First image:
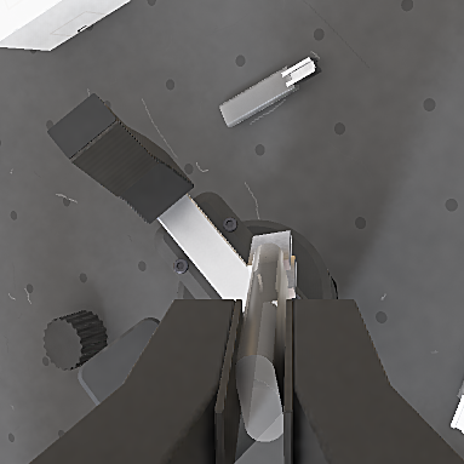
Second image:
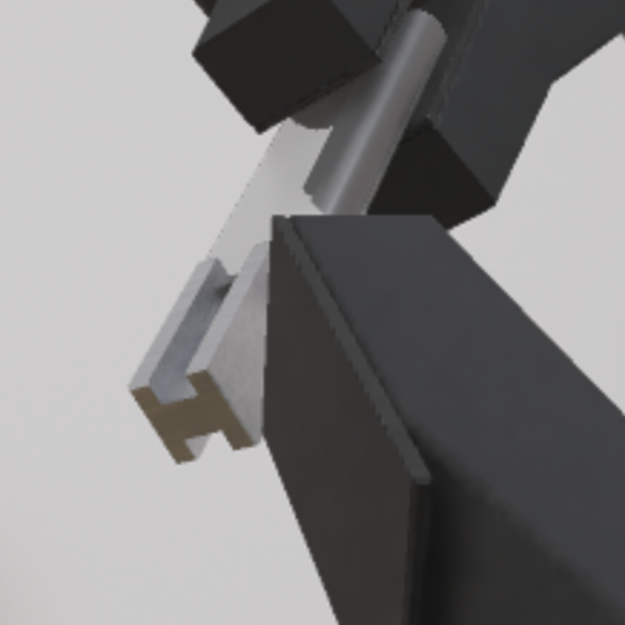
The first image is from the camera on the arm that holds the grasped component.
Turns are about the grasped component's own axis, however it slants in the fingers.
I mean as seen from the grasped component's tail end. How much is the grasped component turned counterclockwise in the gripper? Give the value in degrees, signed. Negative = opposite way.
9.6

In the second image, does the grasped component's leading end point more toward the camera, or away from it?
Toward
